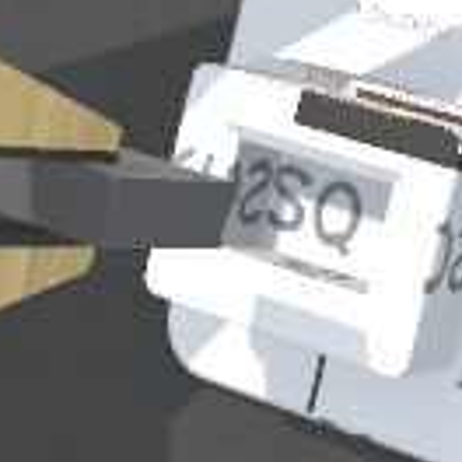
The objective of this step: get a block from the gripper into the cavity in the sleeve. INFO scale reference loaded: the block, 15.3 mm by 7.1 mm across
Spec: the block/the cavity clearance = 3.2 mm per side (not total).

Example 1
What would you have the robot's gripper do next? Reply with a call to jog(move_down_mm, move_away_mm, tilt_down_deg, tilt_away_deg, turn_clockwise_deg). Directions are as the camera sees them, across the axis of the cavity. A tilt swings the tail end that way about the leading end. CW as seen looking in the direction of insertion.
jog(1.8, -0.8, 0, 0, 0)

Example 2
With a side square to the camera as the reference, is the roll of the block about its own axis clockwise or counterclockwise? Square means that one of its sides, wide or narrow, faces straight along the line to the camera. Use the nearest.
Clockwise

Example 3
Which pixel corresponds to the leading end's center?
[169, 196]

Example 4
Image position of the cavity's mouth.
[294, 215]

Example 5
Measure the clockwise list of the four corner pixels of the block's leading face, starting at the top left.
[120, 146], [235, 182], [220, 247], [106, 209]

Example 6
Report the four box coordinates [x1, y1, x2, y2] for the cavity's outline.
[206, 138, 386, 296]

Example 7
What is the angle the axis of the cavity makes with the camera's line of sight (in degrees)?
30

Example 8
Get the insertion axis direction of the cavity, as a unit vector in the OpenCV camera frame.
[0.37, 0.00, 0.93]

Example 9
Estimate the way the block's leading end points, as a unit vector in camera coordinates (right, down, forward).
[0.37, 0.00, 0.93]

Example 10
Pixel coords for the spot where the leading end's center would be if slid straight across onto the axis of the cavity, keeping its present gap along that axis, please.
[175, 213]

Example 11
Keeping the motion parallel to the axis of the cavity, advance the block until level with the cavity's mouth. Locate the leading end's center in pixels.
[289, 200]
